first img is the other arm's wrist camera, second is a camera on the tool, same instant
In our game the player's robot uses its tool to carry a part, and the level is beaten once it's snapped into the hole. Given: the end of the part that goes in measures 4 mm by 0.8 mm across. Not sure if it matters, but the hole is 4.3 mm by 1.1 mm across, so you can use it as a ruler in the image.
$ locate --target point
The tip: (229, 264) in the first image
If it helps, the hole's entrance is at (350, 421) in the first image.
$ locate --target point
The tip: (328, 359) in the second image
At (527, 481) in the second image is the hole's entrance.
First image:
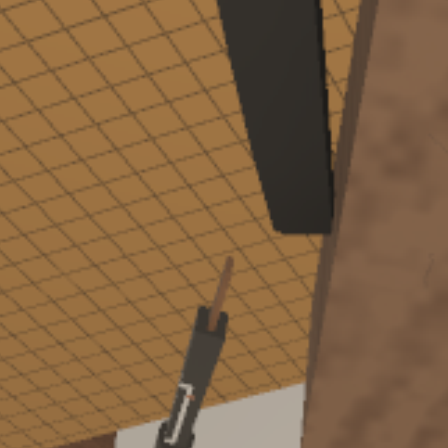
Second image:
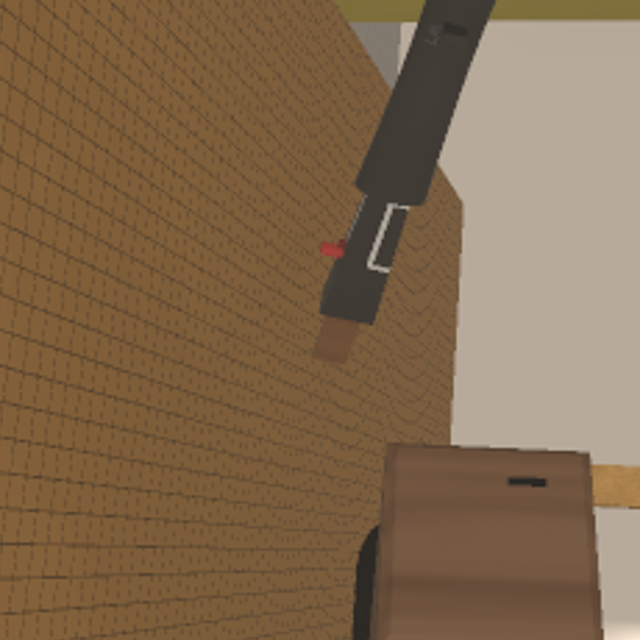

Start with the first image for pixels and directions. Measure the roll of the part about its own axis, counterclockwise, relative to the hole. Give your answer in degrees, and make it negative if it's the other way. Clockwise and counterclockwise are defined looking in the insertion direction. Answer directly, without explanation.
1

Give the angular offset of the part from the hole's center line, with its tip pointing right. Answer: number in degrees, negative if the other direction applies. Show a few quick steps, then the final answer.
Tip at (229, 264)
20 mm back along its center line: (186, 402)
If it were straight, that would be at (218, 383)
The difference has a component of 26.9 px left
At about 8.18 px/mm, that's 26.9 / 8.18 = 3.3 mm
Its rear end leans asin(3.3 / 20) = 9° that way, so its tip points right
Answer: 9

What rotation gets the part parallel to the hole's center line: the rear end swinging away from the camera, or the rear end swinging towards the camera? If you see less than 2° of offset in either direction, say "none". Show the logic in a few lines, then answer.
Tip at (229, 264)
20 mm back along its center line: (186, 402)
If it were straight, that would be at (218, 383)
The difference has a component of 27.9 px towards the camera
At about 5.89 px/mm, that's 27.9 / 5.89 = 4.7 mm
Its rear end leans asin(4.7 / 20) = 14° that way, so its tip points away from the camera
Answer: Away

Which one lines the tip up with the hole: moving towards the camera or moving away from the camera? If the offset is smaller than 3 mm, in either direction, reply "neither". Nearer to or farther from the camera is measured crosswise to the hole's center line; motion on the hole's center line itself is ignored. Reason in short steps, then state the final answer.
The first image: tip at (229, 264), hole at (350, 421)
The second image: tip at (328, 359), hole at (527, 481)
Let g be the gap along the axis, d the offset away from the first image's camera, and s the offset to the right in the first image
s ≈ -15.5 mm
In the first image it looks -14.8 mm out along the axis: 0.68 g - 0.73 d - 0.06 s = -14.8
In the second image it looks -25.6 mm across the axis (right is positive): -0.97 d + 0.26 s = -25.6
Solving: g = 0.7 mm, d = 22.2 mm
Answer: Towards
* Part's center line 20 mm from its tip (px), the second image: (376, 228)
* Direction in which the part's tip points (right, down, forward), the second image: [-0.32, 0.76, 0.56]
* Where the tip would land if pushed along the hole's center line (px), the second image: (328, 364)
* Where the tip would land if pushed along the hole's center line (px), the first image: (230, 257)

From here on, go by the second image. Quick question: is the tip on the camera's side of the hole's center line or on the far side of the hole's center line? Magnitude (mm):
12.8 mm to the far side

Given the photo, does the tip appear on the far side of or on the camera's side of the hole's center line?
Far side

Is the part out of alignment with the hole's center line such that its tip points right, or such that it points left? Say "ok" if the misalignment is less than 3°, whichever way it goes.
Left

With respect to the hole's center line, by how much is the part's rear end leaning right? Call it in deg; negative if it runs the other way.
12
